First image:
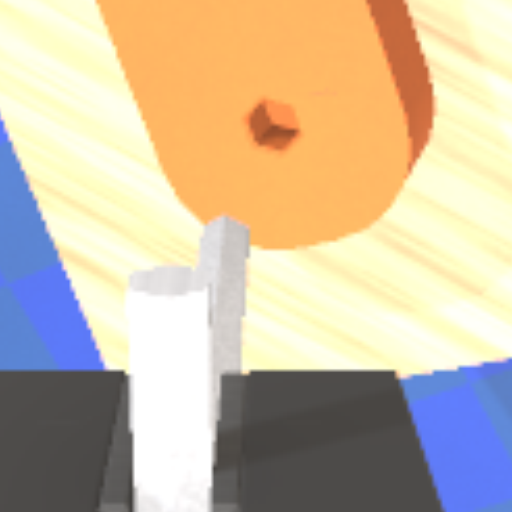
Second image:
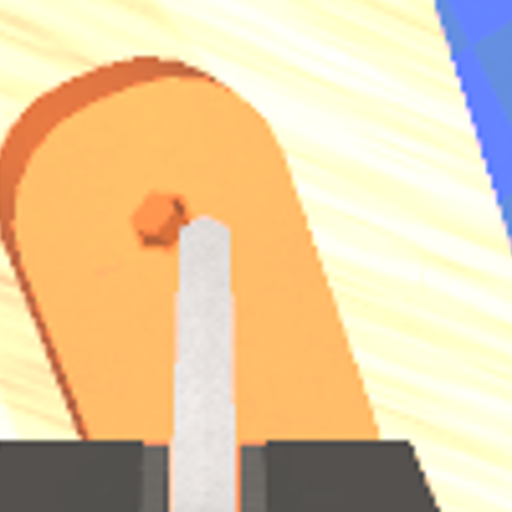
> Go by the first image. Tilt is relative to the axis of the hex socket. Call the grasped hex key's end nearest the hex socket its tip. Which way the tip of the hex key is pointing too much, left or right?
It points too much to the left.
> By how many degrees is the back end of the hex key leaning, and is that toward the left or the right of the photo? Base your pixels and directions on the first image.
16°, toward the right.
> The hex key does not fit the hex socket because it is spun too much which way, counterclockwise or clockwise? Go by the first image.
clockwise
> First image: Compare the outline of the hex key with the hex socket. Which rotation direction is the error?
Clockwise
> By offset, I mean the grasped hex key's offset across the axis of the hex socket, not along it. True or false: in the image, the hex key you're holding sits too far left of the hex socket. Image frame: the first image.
False
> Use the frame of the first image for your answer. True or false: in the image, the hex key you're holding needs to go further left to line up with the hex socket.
True
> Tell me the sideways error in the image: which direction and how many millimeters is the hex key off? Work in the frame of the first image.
Right, 1.0 mm
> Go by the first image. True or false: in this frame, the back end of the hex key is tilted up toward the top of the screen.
True
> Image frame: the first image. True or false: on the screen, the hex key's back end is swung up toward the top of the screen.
True
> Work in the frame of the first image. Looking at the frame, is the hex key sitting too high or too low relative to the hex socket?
Too low
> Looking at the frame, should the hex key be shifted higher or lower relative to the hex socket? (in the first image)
Higher
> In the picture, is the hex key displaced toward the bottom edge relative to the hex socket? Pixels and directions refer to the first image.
Yes
